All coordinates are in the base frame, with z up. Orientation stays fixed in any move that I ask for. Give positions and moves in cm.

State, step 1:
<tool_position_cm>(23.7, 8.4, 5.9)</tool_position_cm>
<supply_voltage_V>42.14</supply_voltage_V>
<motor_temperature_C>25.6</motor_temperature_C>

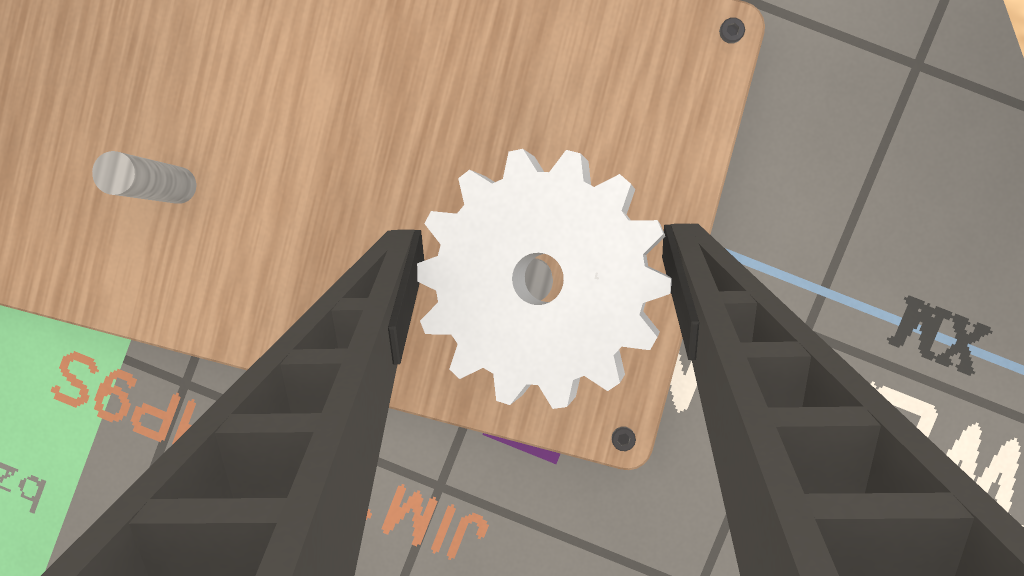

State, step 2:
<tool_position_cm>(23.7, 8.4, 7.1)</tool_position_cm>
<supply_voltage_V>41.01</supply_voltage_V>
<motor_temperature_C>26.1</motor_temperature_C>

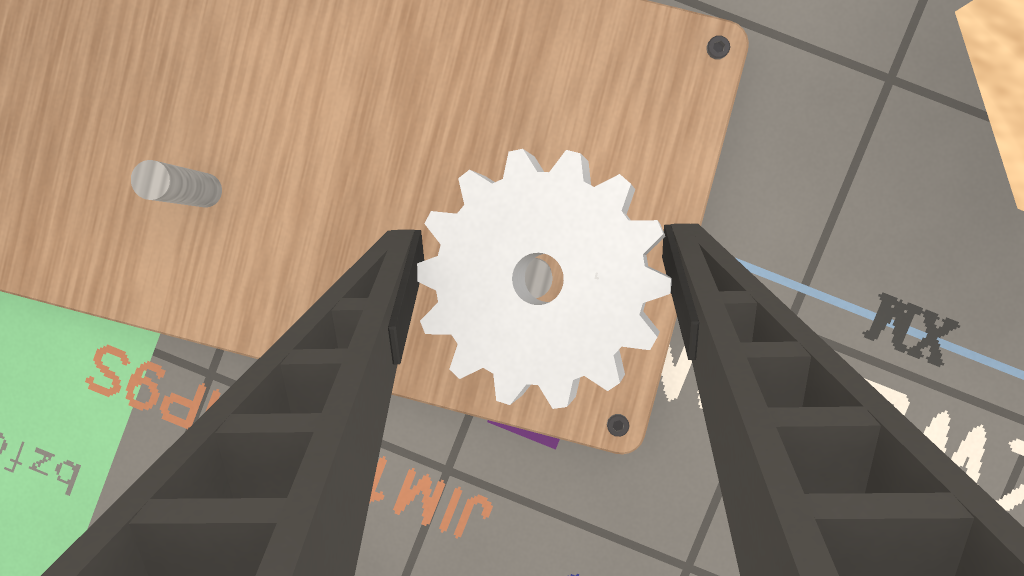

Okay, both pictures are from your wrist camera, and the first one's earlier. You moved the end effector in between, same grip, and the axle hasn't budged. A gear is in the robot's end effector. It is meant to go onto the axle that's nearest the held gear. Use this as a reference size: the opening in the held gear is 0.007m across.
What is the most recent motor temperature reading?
26.1 C
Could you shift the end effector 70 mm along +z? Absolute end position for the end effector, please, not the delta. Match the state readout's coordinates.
(23.7, 8.4, 14.1)
